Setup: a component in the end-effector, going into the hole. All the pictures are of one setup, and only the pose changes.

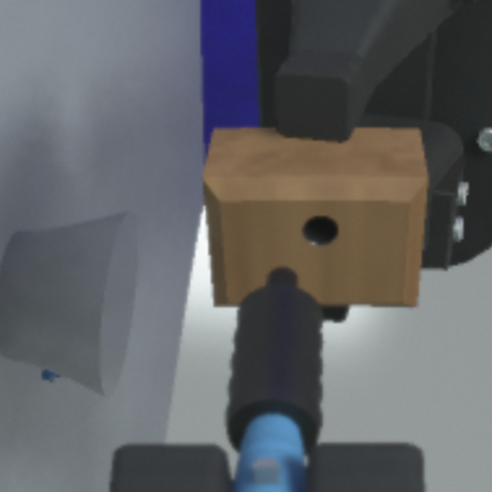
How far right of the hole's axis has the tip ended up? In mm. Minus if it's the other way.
-4.2
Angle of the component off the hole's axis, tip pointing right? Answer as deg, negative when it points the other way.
0

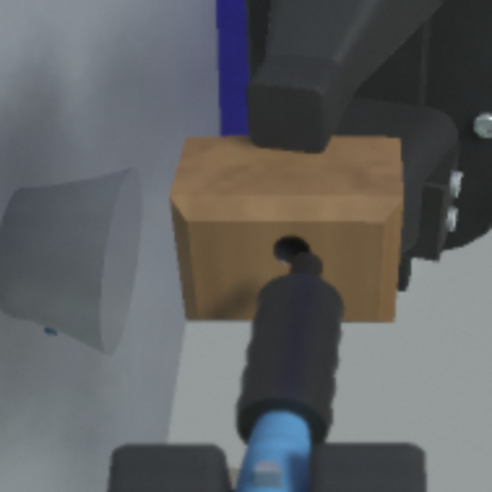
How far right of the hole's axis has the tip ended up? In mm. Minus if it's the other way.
1.9
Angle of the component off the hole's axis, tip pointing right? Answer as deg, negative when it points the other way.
3

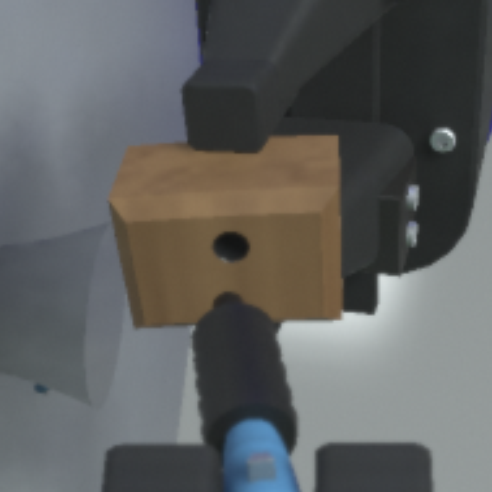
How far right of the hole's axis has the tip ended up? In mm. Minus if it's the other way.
0.6
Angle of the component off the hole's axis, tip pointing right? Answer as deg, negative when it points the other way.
-9

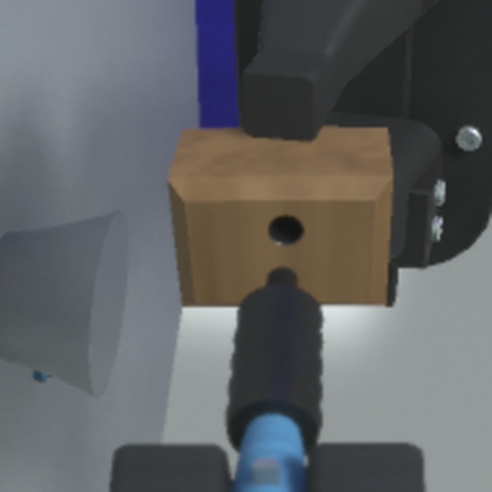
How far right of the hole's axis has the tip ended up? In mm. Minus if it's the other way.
0.0
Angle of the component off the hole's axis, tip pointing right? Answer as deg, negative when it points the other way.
0

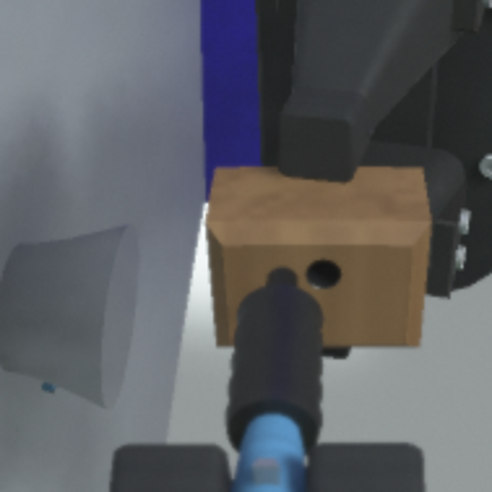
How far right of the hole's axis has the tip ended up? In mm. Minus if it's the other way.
-4.8
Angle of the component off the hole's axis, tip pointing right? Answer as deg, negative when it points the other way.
0

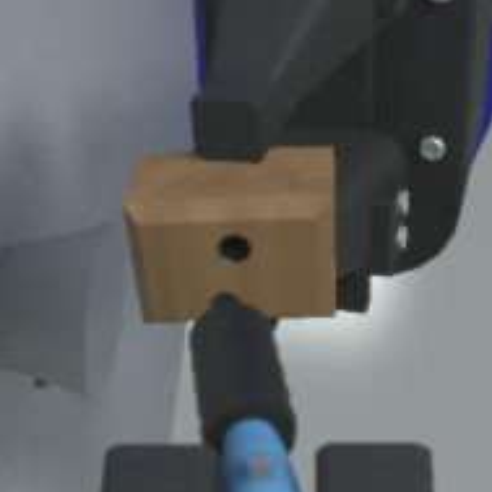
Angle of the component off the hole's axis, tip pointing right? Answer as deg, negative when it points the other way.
-9
